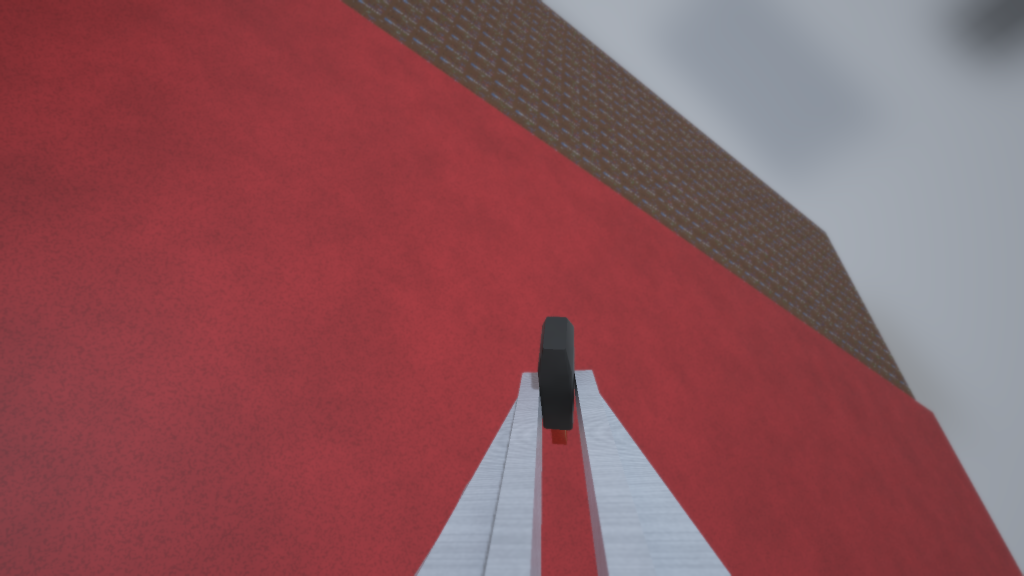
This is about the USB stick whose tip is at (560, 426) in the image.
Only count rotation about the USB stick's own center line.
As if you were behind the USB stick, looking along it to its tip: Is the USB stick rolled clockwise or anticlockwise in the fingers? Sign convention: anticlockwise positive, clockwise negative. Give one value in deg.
-6
